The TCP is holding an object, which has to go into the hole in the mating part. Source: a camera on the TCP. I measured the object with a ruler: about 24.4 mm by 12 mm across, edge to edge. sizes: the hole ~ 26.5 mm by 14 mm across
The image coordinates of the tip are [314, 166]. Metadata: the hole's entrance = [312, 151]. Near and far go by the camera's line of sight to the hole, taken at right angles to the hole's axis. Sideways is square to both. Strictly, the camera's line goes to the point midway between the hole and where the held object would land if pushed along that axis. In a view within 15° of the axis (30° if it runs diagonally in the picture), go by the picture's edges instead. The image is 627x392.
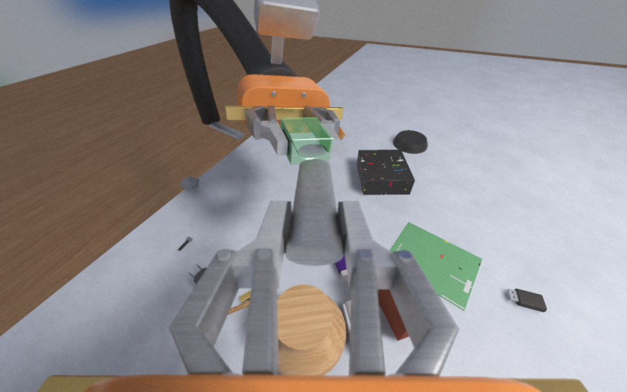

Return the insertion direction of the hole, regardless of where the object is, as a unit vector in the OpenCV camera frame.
[-0.32, -0.63, 0.71]
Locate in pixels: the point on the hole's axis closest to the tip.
[322, 168]
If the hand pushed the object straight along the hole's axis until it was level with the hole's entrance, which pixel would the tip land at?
[305, 149]
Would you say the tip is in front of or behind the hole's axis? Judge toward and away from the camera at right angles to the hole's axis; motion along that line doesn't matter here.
In front
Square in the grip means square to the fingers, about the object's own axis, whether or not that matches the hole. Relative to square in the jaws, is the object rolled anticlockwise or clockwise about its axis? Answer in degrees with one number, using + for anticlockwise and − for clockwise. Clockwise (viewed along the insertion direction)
0
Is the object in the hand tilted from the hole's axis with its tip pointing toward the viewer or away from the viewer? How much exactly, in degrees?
Away, 20 degrees
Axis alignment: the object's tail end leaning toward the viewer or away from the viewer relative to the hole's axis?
Toward
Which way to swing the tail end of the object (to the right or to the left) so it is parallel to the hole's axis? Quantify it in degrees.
Right, 11 degrees
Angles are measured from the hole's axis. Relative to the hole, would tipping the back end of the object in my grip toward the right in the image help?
Yes
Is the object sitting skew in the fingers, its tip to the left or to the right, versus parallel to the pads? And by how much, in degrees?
0 degrees
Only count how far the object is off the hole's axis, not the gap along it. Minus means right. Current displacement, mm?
4.1 mm
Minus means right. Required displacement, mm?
-4.1 mm
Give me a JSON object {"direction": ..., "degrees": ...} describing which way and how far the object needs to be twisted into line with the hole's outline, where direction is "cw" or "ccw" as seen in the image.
{"direction": "cw", "degrees": 5}
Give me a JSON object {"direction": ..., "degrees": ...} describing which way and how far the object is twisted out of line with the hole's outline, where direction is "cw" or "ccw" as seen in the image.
{"direction": "ccw", "degrees": 5}
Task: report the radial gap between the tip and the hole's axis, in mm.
7.6 mm
